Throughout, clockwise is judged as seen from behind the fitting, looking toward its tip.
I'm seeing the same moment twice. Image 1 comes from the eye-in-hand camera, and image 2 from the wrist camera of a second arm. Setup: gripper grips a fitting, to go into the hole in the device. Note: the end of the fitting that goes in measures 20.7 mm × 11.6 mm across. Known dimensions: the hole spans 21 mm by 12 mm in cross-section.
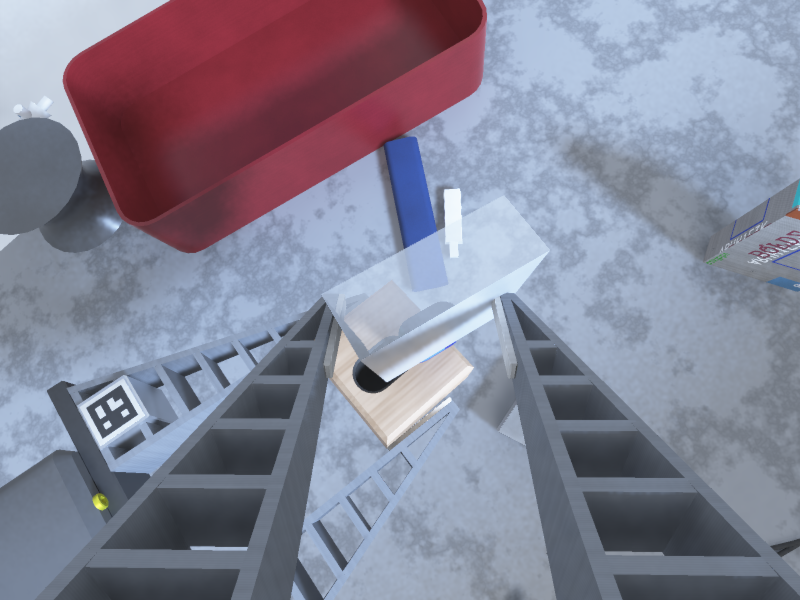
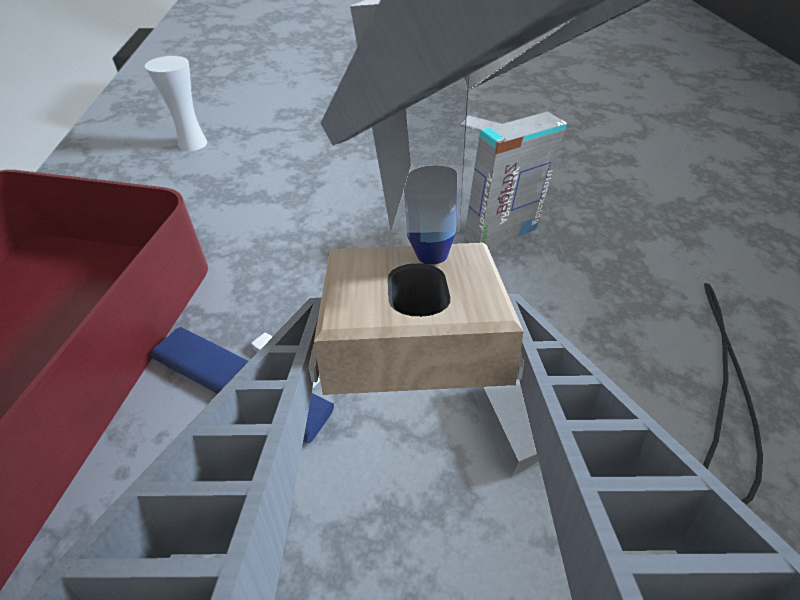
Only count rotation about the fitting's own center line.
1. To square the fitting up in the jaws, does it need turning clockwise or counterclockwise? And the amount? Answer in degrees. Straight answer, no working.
clockwise, 31.6°
